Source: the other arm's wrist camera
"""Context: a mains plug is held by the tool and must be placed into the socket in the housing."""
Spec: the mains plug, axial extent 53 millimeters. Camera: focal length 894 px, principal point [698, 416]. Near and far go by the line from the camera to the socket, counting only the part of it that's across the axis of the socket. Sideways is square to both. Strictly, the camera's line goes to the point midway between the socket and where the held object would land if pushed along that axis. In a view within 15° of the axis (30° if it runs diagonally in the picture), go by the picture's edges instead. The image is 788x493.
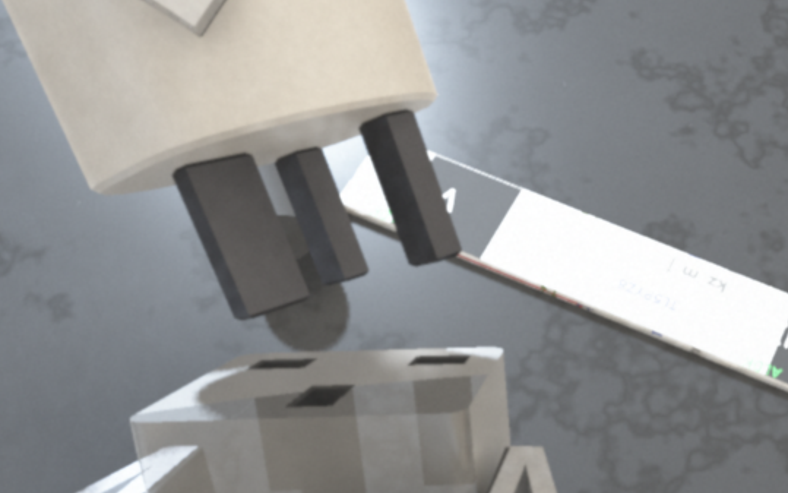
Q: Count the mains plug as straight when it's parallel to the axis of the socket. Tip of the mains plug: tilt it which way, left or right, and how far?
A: 14° to the left
